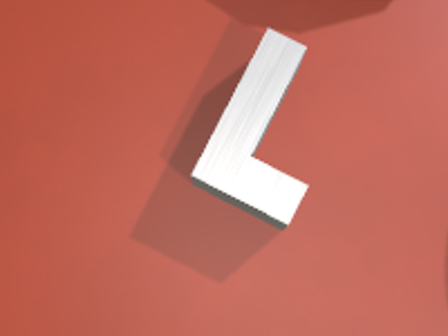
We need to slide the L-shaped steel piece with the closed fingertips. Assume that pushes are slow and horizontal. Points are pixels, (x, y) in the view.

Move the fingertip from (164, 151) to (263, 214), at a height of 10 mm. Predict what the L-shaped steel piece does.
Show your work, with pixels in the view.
In the view, it goes mostly right.
The center of mass is at (253, 139).
The push's line passes below the center of mass.
Pushing right, below the center of mass, turns it counterclockwise.
Answer: It slides, and turns counterclockwise by about 50° (seen from above).
